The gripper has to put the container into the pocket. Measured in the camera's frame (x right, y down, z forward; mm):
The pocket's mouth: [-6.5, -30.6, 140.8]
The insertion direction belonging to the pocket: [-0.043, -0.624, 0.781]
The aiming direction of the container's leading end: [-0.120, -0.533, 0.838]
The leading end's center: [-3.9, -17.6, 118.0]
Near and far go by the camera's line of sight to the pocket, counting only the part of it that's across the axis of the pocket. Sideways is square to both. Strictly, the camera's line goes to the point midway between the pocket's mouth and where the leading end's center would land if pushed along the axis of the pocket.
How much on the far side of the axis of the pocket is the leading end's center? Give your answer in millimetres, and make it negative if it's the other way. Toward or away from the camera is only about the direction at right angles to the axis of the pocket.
-4

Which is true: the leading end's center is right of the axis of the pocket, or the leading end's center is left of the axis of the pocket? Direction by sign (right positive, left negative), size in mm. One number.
1

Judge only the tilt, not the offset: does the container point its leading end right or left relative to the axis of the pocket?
Left

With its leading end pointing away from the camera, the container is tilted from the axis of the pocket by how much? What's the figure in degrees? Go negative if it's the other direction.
6
